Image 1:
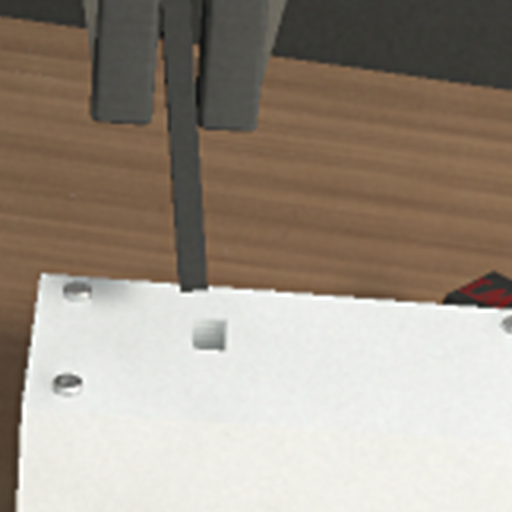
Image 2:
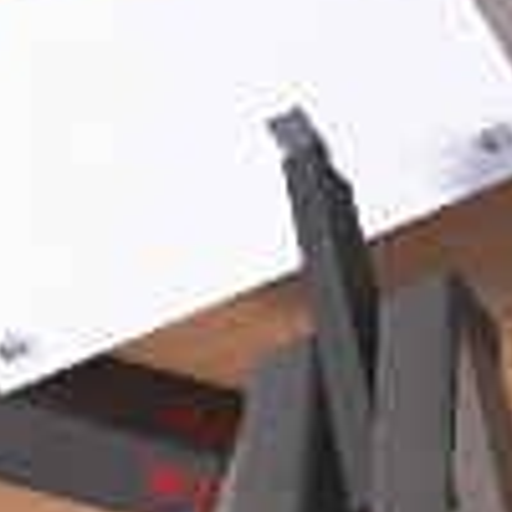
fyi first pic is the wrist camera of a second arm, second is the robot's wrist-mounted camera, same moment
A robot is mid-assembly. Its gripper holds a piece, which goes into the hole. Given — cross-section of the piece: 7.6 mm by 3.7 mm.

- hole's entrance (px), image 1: [208, 333]
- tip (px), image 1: [192, 285]
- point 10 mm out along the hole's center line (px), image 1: [215, 271]
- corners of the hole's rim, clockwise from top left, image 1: [191, 317], [225, 319], [226, 351], [192, 348]
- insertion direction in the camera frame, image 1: [-0.13, 0.85, 0.50]
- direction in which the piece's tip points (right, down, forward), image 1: [0.04, 0.97, 0.25]
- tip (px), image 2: [316, 172]
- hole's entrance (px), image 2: [302, 144]
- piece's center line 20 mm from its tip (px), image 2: [348, 316]
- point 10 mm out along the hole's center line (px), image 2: [288, 195]
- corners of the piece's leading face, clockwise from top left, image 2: [280, 160], [311, 142], [351, 183], [321, 201]
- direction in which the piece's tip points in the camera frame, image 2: [-0.17, -0.62, 0.77]
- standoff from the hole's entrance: 7.5 mm
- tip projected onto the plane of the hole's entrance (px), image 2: [325, 134]
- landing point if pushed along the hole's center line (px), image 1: [188, 332]
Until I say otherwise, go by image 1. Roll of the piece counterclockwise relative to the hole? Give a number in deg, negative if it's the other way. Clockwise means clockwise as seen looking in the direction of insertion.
2.6
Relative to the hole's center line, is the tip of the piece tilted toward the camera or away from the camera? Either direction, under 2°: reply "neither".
toward
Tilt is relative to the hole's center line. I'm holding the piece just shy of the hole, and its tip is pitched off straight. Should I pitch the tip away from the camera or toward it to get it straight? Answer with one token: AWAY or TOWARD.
AWAY
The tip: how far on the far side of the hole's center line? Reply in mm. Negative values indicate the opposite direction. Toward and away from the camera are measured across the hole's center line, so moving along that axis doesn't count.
-0.2
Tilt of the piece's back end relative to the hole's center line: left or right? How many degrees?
9.4° left
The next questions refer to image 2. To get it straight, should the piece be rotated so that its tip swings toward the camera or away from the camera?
Away from the camera
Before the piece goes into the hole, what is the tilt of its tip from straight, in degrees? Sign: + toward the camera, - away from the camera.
+6.6°
